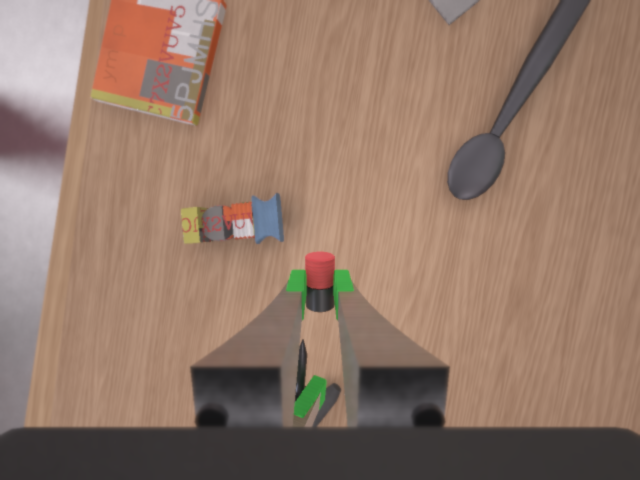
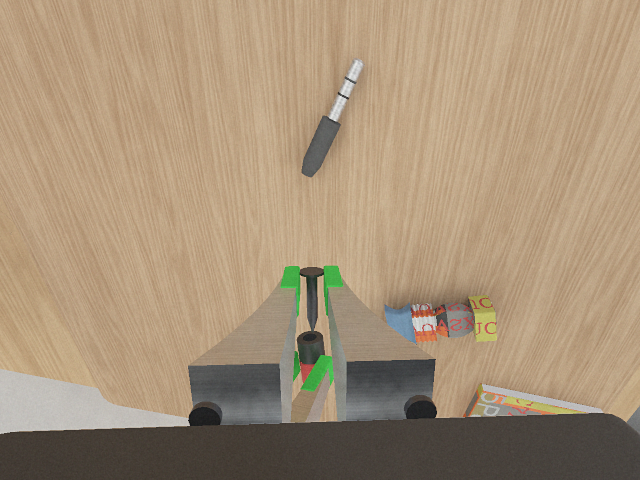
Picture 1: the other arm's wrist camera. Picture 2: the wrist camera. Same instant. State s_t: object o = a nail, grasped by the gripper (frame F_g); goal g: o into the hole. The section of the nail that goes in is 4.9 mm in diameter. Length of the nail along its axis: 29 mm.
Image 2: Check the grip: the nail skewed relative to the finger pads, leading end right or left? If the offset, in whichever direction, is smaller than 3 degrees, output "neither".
neither

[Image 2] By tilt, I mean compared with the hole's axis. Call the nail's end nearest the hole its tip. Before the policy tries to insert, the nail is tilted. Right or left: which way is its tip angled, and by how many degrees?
Left, 5 degrees

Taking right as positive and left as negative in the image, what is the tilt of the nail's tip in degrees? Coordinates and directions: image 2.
-5°

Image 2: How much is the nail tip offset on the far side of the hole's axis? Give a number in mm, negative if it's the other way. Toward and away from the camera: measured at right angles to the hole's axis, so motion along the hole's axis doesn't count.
-13

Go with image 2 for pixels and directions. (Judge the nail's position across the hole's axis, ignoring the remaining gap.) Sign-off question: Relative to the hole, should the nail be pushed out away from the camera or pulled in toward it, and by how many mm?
Out away from the camera, 13 mm

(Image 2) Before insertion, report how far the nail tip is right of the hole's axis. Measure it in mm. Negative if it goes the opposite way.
+2

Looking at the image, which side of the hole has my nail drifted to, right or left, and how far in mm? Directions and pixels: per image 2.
Right, 2 mm

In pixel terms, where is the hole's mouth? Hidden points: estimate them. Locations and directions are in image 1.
[320, 305]

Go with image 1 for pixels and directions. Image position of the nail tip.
[303, 339]

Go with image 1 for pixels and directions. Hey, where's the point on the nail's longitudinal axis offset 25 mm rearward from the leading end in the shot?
[299, 387]

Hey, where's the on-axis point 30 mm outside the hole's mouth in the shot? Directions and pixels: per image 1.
[320, 363]

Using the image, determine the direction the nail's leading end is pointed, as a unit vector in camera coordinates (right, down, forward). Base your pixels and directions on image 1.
[0.08, -0.96, -0.28]

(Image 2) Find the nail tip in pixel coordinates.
[312, 332]

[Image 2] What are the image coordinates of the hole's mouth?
[309, 337]

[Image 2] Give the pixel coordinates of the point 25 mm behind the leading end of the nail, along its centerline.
[311, 279]

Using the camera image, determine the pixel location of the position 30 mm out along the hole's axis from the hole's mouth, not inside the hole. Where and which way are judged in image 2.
[302, 280]

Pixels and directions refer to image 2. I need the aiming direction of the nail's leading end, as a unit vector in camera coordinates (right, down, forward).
[0.01, 0.97, 0.24]

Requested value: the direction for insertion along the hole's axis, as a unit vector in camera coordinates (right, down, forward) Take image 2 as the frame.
[0.10, 0.97, 0.24]

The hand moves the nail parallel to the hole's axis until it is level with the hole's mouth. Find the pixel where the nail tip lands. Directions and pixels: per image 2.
[315, 352]

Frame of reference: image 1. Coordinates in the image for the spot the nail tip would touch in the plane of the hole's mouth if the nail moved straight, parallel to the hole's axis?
[302, 317]
